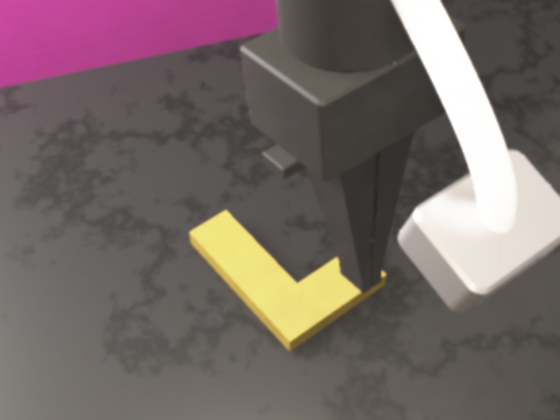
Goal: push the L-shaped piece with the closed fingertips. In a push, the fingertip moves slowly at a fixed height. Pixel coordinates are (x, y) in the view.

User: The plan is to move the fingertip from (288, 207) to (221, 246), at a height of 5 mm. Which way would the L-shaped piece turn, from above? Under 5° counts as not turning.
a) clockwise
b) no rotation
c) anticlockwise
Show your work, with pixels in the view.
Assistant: In the view, it goes mostly left.
The center of mass is at (283, 279).
The push's line passes above the center of mass.
Pushing left, above the center of mass, turns it counterclockwise.
Answer: c
